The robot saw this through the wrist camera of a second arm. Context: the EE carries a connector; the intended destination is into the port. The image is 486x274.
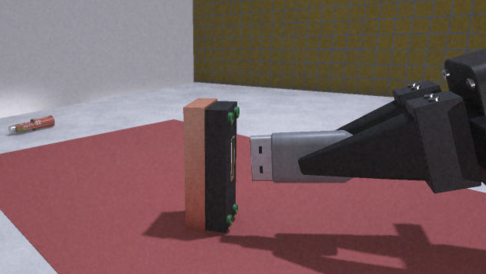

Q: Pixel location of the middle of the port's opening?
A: (232, 158)

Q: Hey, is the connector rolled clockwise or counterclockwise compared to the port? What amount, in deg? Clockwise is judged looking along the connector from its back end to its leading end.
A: 4° clockwise

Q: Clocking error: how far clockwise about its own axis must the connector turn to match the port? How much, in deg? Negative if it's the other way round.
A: -4

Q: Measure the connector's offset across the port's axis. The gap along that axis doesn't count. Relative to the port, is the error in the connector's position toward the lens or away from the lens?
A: Toward the lens

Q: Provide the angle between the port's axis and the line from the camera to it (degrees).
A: 79

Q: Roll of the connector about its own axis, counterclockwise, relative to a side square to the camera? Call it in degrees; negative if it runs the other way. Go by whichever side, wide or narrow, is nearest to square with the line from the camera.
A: 13

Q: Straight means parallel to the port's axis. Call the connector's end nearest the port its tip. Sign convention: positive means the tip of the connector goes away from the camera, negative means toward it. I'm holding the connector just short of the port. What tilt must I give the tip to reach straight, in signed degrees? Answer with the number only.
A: 3

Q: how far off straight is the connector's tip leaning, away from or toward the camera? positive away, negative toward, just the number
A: -3°

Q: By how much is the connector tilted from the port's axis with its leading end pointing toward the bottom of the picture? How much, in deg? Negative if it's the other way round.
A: 6

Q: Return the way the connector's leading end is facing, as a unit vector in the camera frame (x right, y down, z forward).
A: [-0.94, 0.03, 0.34]

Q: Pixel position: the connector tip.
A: (251, 158)

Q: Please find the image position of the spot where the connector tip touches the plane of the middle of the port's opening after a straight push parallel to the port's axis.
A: (228, 156)

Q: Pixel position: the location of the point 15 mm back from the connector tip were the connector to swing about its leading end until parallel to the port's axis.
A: (280, 160)
